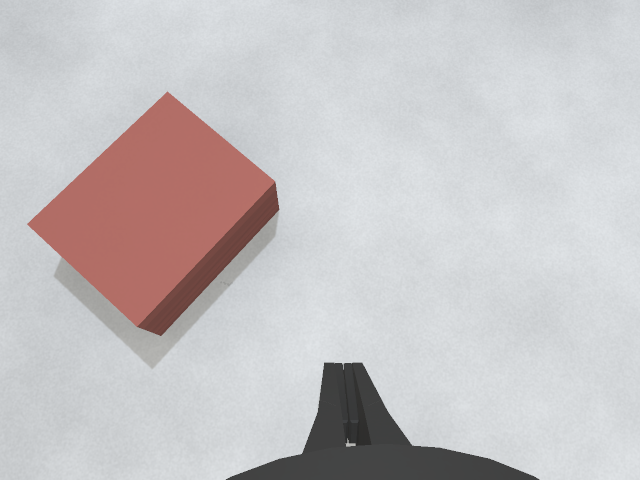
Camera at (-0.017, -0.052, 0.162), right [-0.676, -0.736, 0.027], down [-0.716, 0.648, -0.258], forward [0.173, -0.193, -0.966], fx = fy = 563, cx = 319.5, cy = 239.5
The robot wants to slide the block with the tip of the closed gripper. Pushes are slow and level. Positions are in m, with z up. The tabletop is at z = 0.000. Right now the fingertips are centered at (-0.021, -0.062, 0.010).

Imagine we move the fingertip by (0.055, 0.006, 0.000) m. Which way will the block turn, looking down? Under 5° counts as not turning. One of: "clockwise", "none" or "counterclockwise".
none

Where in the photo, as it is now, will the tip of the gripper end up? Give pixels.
(191, 237)

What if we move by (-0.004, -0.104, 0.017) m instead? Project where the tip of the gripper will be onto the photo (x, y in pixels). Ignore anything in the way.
(638, 111)

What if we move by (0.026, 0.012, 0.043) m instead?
(220, 306)

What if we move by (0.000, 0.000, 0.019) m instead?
(348, 369)

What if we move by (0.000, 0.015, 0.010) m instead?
(300, 414)
